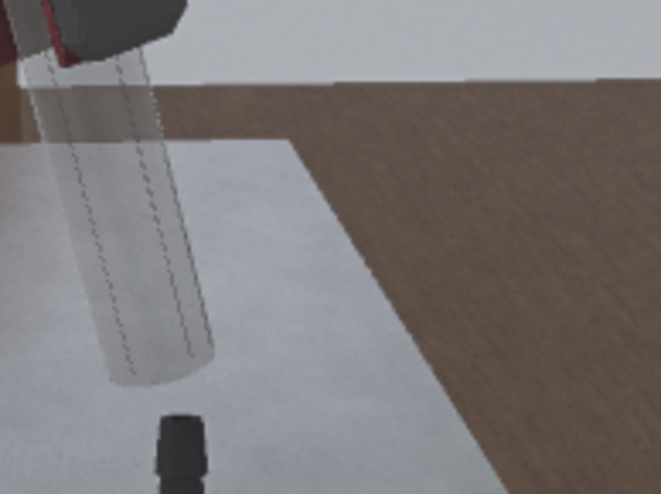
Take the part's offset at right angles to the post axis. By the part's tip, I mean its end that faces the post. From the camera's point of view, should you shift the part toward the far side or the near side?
The far side

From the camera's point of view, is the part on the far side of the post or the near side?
The near side

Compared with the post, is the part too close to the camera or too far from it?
Too close

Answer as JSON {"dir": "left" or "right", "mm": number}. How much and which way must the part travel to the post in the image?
{"dir": "right", "mm": 1.9}

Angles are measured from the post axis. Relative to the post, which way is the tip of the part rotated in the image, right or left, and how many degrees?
Right, 14 degrees

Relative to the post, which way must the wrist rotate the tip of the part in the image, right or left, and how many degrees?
Left, 14 degrees

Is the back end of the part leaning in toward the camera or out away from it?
toward
